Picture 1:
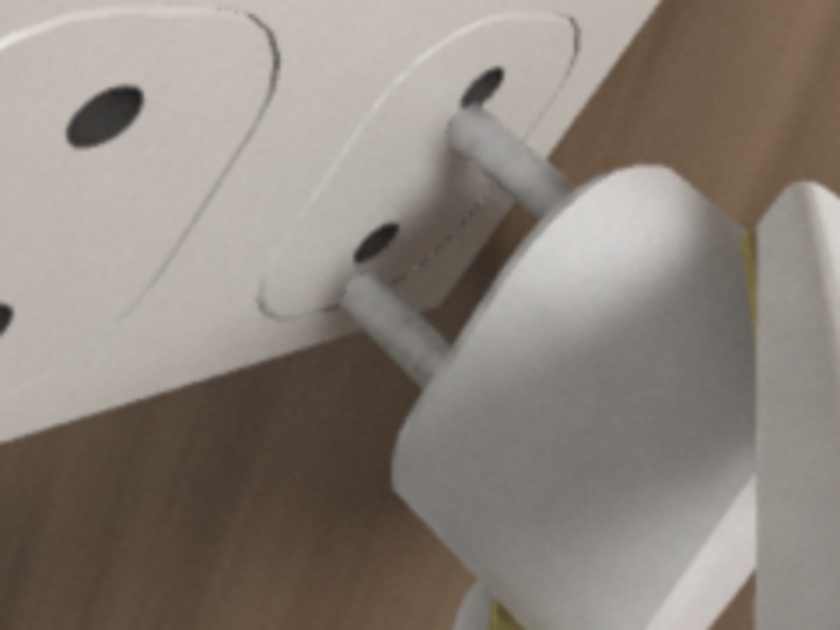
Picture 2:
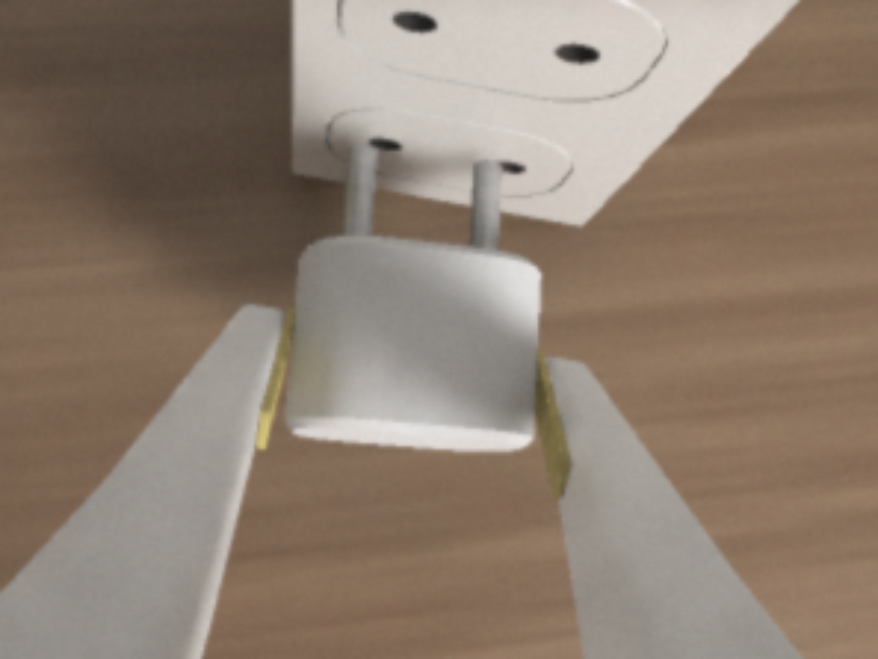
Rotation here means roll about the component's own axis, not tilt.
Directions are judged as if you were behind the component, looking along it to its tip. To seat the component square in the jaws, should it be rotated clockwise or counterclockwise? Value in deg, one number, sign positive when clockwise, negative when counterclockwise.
-5
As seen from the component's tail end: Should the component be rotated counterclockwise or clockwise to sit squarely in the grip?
Counterclockwise
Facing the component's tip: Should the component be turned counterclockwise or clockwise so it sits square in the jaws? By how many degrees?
5° clockwise
